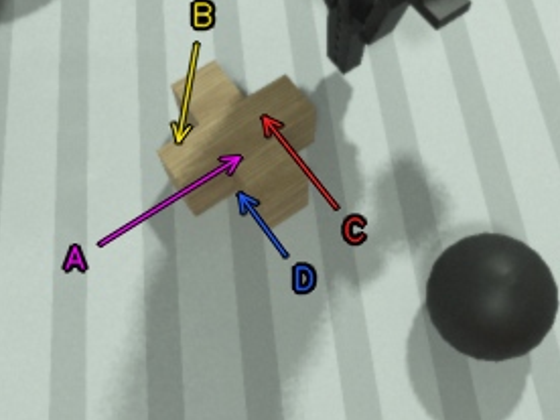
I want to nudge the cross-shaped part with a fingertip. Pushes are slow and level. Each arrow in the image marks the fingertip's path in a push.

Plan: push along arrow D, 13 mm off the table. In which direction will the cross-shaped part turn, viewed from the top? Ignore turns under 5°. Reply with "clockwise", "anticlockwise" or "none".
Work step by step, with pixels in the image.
The push goes from [285, 255] to [240, 194].
In the image, it goes mostly up.
The center of mass is at [240, 146].
The push's line passes left of the center of mass.
Pushing up, left of the center of mass, turns it clockwise.
Answer: clockwise
